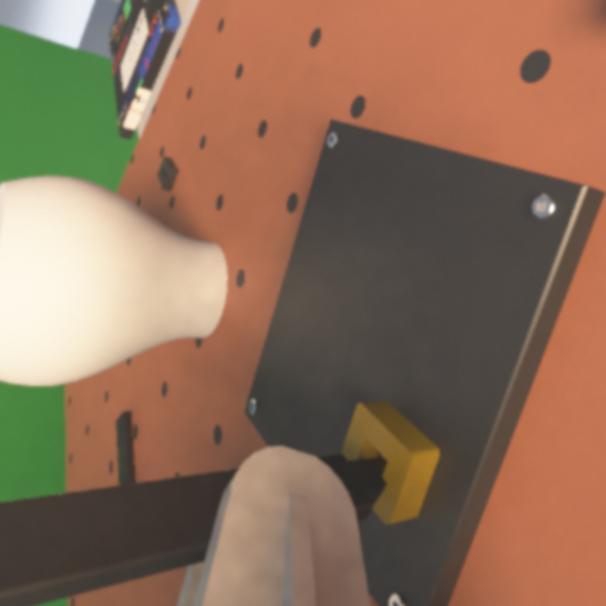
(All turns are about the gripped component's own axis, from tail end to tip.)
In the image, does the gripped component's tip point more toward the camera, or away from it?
away
